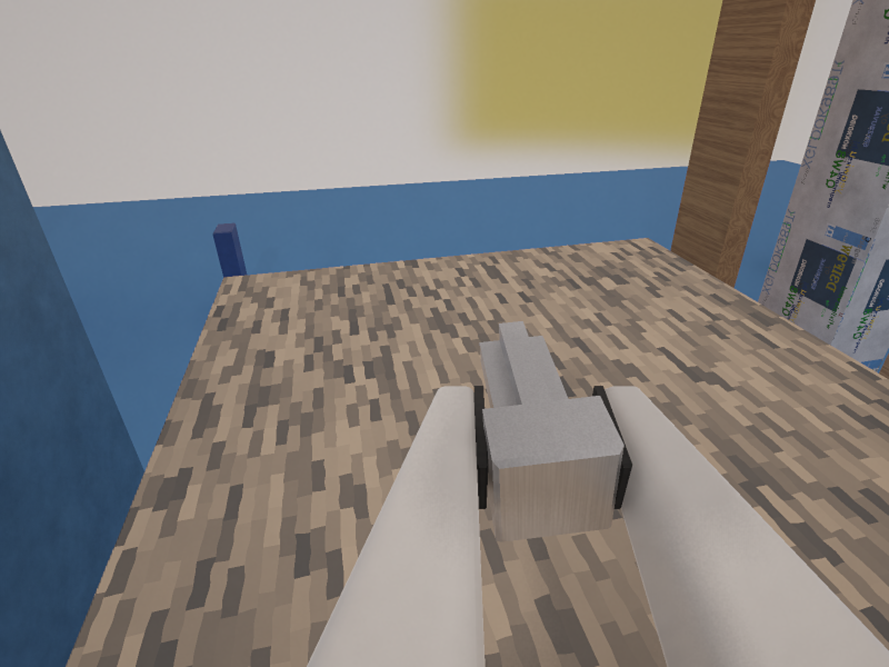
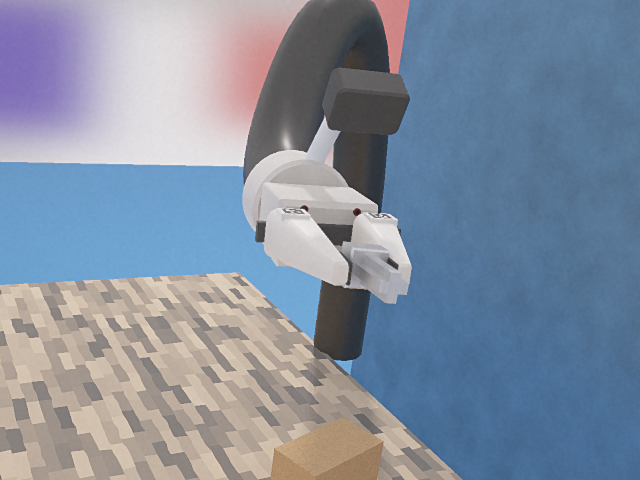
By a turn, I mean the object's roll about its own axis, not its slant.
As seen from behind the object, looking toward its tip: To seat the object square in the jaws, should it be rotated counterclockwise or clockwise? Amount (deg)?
Clockwise, 4°
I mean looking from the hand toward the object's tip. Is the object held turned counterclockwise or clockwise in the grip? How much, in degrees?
Counterclockwise, 4°
